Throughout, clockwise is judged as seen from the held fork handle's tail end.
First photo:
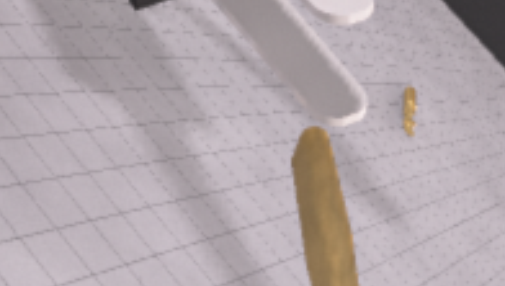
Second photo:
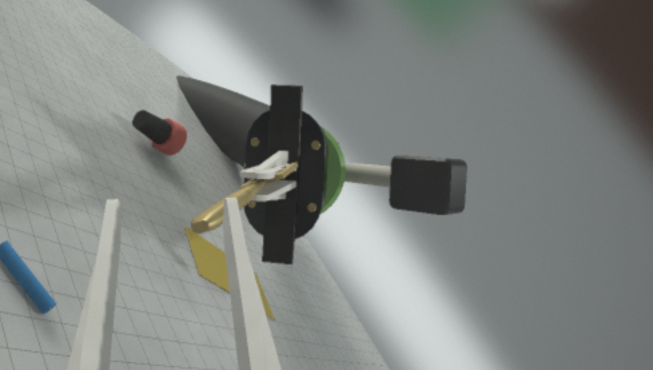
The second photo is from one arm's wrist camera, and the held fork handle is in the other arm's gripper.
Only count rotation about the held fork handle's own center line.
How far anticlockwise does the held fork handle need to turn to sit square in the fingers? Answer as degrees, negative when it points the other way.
21
